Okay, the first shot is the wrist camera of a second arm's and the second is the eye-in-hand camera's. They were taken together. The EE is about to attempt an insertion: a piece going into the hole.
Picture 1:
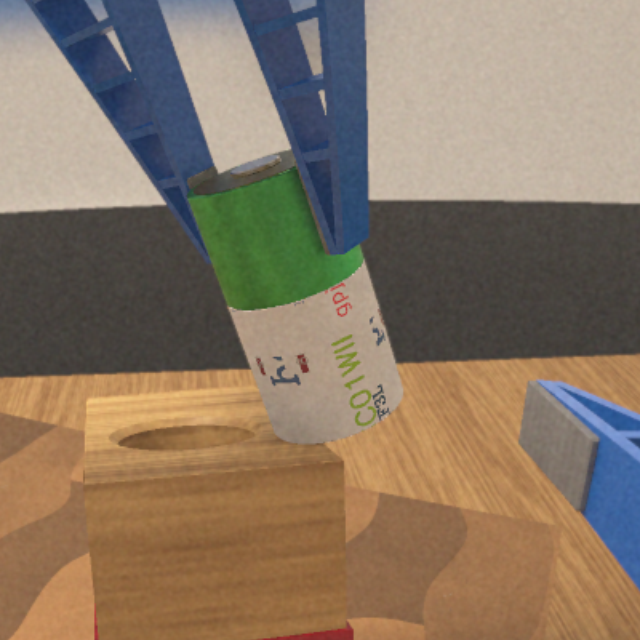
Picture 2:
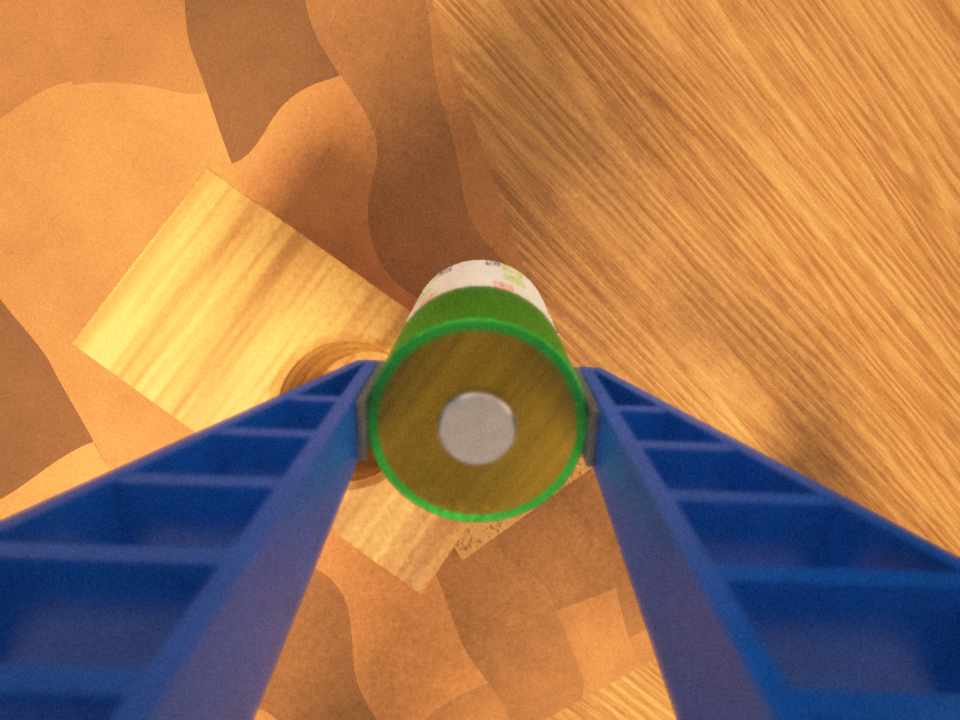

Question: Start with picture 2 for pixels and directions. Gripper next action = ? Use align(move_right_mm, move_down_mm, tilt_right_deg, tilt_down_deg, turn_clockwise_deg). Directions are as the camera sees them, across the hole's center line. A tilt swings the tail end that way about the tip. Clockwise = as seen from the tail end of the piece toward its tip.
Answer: align(-33.2, 20.1, 2, -21, 0)
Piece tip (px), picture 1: [338, 408]
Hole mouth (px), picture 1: [186, 432]
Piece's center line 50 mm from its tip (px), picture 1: [272, 215]
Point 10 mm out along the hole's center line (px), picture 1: [183, 393]
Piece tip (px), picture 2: [480, 327]
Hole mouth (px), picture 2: [345, 410]
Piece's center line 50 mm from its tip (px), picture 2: [477, 400]
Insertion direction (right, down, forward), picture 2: [-0.03, 0.07, 1.00]
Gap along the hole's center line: 5.8 mm
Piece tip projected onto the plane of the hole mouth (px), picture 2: [479, 330]
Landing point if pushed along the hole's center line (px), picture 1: [338, 431]
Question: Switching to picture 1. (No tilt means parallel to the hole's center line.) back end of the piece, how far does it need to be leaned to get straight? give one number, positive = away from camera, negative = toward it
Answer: +14°
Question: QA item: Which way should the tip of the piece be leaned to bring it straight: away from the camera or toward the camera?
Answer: The tip should be leaned 14° toward the camera.
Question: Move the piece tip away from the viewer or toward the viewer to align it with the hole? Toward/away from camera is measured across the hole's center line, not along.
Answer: Away
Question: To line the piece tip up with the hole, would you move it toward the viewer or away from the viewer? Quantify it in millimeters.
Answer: Away, 8.8 mm
